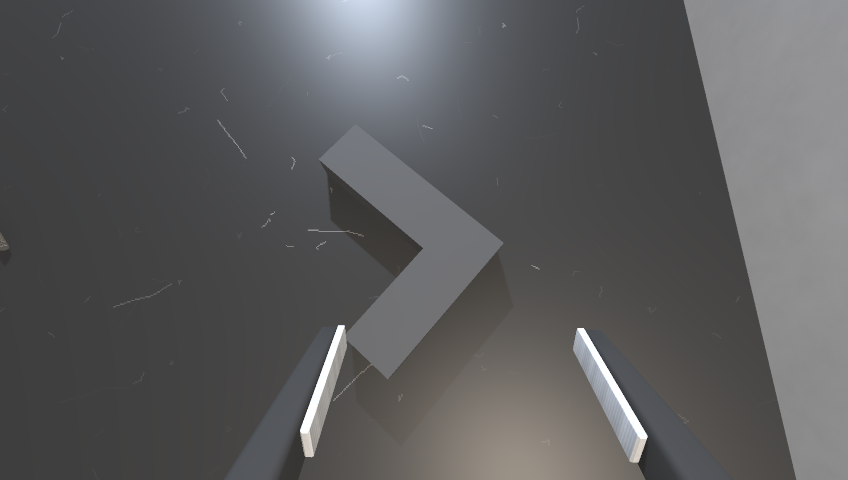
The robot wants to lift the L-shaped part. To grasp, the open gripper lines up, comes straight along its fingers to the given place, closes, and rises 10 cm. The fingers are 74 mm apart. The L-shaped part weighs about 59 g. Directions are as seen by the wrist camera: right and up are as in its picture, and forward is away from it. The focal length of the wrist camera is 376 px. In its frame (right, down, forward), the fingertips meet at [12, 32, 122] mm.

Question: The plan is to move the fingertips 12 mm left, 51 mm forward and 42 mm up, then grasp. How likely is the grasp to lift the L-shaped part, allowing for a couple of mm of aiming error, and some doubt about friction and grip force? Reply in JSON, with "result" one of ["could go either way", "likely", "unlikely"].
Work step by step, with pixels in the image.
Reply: Open fingertips: [342, 216] and [503, 217]
Their height above the table: 22 mm
Way in: clear.
Between the pads: nothing. They close 4 mm short of it.
Answer: {"result": "unlikely"}
